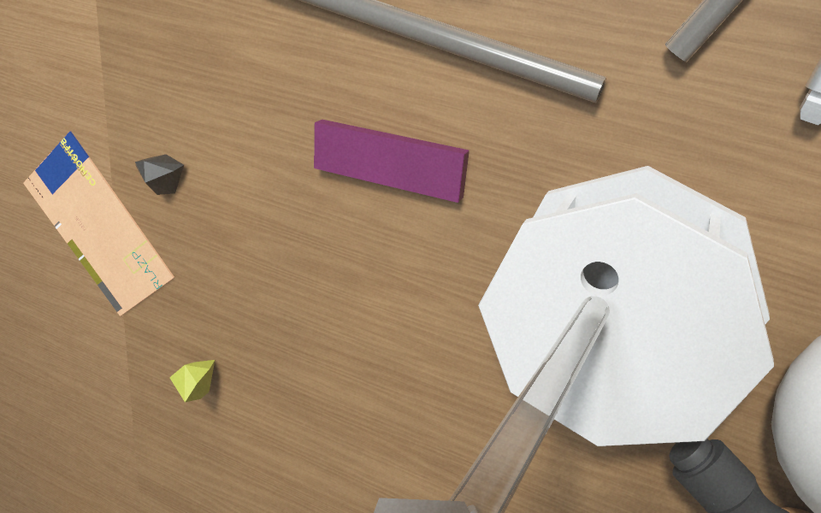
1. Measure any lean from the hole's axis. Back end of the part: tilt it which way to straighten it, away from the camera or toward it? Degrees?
Away from the camera, 7.2°

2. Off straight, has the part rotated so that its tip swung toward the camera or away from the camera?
Away from the camera

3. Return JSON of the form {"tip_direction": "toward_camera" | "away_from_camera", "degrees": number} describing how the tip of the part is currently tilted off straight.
{"tip_direction": "away_from_camera", "degrees": 7.2}

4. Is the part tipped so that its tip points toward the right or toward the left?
Its tip points toward the right.

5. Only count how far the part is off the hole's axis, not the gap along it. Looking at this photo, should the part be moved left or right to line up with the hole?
It should be moved left.

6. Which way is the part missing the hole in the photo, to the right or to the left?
It's missing it to the right.

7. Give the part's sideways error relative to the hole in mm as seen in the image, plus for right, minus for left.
+2.1 mm

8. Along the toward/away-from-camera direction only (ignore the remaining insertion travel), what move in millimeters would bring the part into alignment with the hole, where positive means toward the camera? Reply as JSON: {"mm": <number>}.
{"mm": 3.2}
